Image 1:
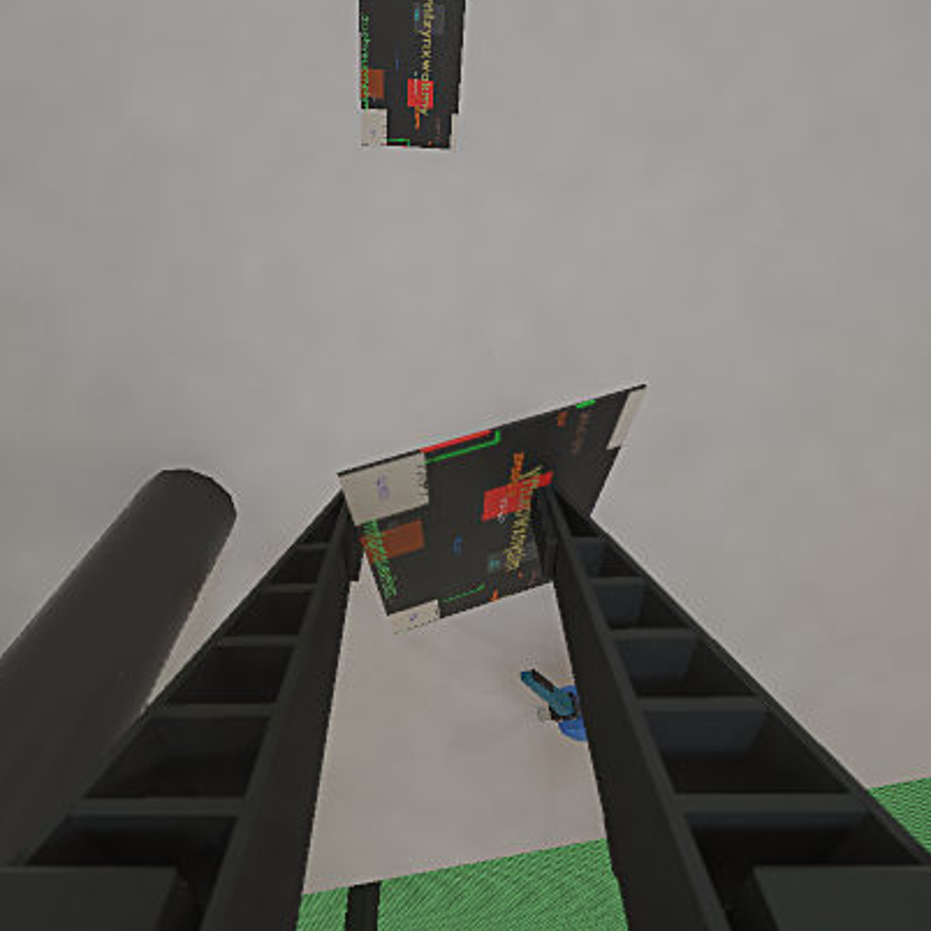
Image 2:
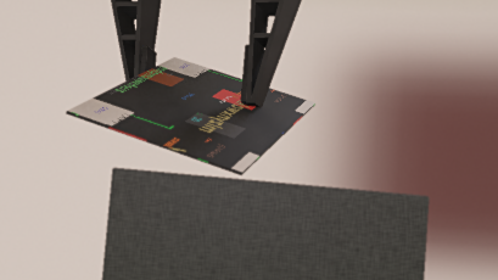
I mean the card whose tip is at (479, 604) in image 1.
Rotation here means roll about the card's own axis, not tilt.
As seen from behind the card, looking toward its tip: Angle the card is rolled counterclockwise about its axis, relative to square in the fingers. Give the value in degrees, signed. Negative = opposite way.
18
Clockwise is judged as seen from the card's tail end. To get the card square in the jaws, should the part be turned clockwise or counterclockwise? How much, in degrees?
18° clockwise
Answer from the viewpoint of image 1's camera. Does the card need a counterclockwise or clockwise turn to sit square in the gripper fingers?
Clockwise
